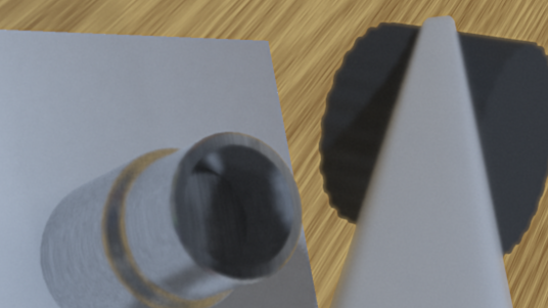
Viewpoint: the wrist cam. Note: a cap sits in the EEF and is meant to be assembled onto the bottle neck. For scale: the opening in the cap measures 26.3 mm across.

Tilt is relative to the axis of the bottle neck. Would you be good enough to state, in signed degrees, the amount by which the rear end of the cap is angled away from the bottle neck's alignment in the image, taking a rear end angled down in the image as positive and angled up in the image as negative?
+29°

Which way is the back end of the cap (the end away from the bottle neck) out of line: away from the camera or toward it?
Away from the camera

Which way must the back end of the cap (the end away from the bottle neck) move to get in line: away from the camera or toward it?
Toward it

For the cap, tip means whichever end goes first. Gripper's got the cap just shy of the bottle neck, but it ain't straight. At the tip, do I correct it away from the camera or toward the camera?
Away

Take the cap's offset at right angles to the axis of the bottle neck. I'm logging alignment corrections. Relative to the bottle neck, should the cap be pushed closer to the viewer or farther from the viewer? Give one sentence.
It should be pushed closer to the viewer.

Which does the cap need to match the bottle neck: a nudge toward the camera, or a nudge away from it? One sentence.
It needs a nudge toward the camera.

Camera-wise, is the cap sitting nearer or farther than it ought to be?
farther

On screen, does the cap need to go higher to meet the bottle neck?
No
